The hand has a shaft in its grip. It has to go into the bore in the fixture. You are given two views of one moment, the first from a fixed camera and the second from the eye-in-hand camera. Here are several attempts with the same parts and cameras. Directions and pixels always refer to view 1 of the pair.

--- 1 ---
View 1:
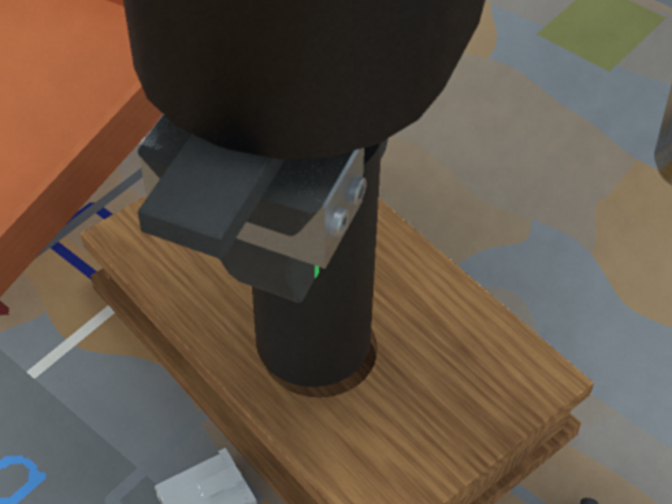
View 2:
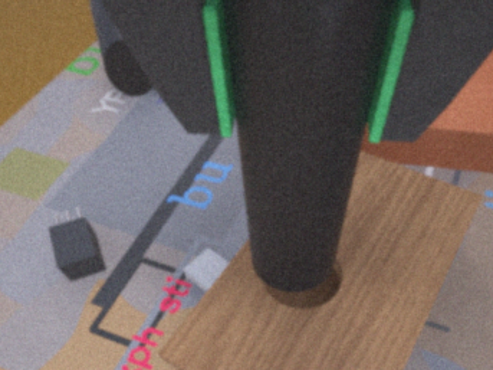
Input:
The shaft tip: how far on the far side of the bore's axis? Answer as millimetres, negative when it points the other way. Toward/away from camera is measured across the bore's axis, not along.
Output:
-3.4
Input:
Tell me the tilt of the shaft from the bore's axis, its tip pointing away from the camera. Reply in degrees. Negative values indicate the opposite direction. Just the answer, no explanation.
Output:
0
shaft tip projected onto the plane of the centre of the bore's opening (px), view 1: (313, 358)
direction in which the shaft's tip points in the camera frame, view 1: [0.01, 0.65, 0.76]

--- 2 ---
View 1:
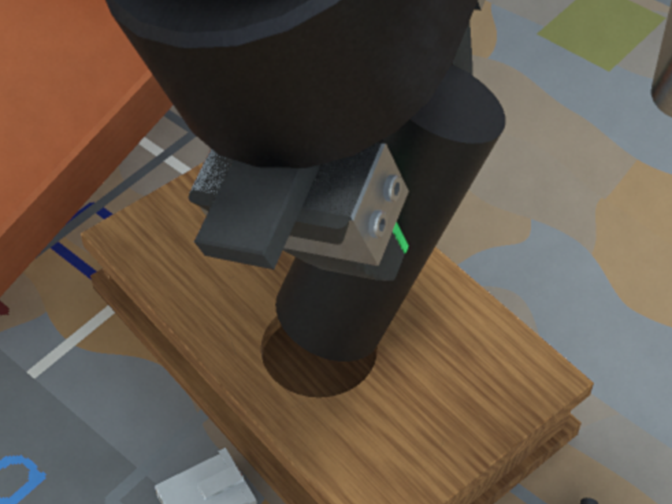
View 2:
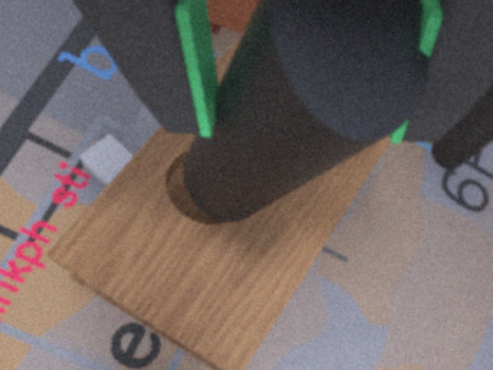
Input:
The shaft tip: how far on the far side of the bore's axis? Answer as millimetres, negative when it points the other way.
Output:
5.1
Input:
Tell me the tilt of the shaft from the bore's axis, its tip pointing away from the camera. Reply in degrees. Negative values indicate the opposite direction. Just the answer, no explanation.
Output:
-7
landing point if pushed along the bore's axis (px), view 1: (328, 331)
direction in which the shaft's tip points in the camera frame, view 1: [-0.33, 0.70, 0.64]

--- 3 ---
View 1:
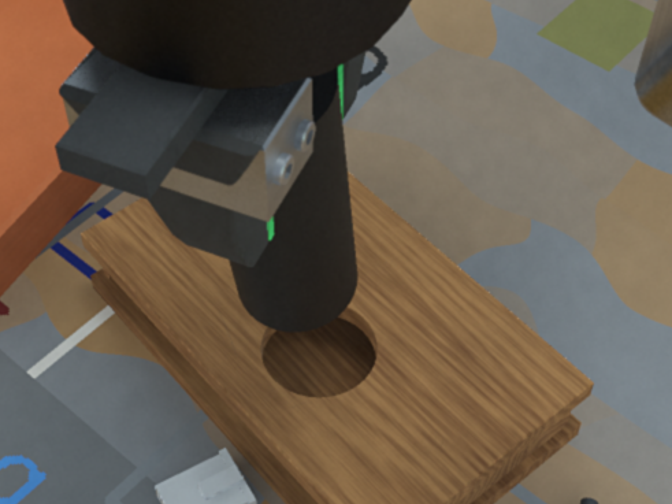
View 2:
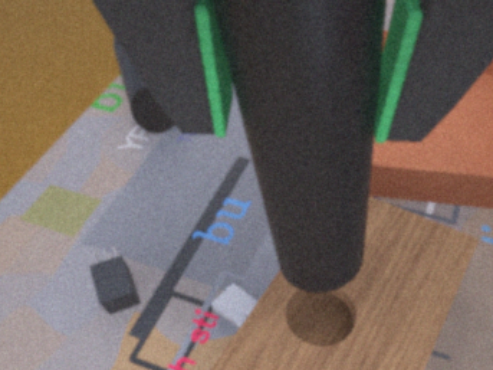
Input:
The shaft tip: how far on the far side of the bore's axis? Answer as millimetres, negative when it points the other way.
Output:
-1.7
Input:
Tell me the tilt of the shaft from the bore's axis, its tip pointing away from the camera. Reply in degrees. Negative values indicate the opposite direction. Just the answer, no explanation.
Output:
8
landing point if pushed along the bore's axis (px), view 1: (298, 353)
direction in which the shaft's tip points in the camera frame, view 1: [0.09, 0.53, 0.84]

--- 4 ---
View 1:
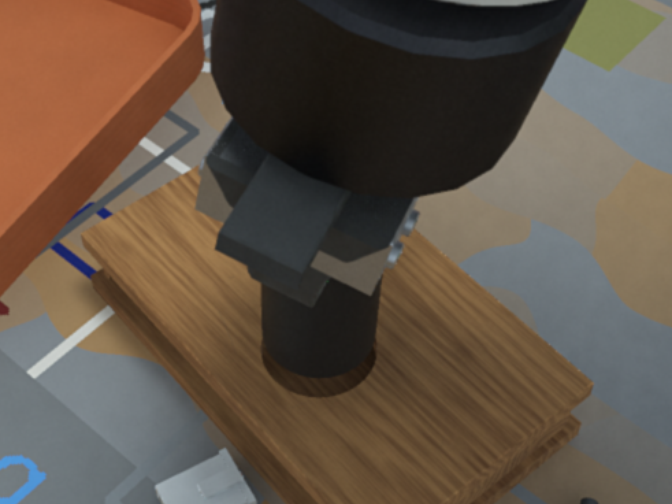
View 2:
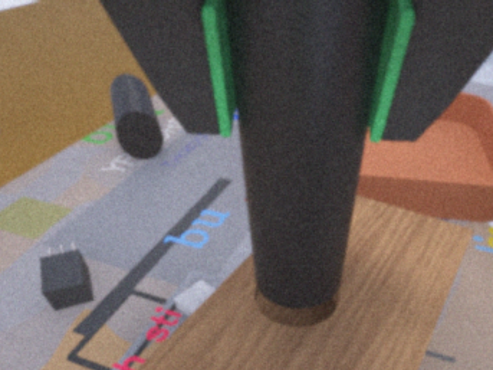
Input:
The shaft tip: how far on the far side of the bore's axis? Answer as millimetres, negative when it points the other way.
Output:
0.0
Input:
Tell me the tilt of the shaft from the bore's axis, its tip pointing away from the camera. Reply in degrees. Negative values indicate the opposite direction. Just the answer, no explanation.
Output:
3
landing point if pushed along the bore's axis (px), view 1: (318, 347)
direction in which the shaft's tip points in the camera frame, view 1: [-0.01, 0.61, 0.79]

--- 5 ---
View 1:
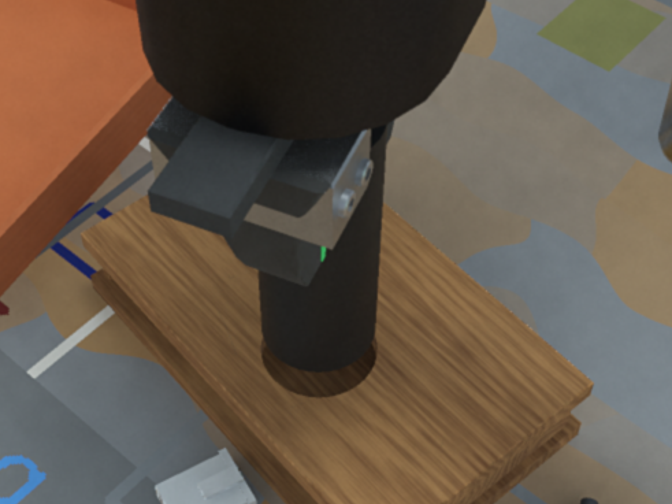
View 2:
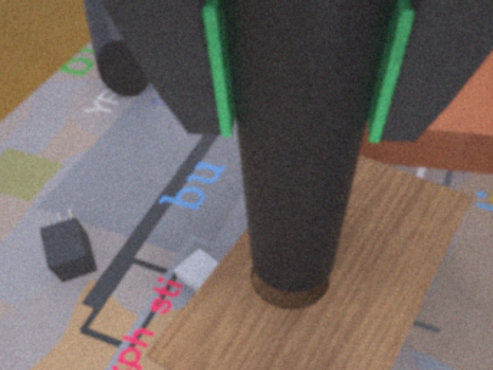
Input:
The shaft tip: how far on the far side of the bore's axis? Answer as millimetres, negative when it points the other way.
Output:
0.5
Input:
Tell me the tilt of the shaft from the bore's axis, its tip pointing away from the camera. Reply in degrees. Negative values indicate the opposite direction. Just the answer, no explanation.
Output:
0
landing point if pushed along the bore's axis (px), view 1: (318, 345)
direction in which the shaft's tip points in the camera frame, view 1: [0.01, 0.65, 0.76]
